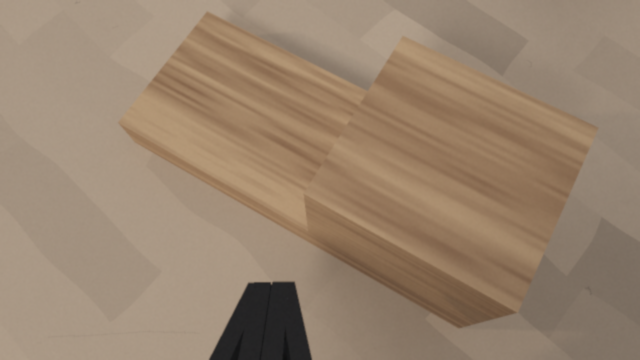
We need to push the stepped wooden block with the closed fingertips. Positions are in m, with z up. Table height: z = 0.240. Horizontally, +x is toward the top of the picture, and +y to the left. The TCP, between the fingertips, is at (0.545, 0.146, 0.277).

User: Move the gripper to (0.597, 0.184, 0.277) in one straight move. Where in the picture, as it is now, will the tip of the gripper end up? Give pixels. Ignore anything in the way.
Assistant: (121, 92)

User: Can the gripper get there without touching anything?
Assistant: Yes.
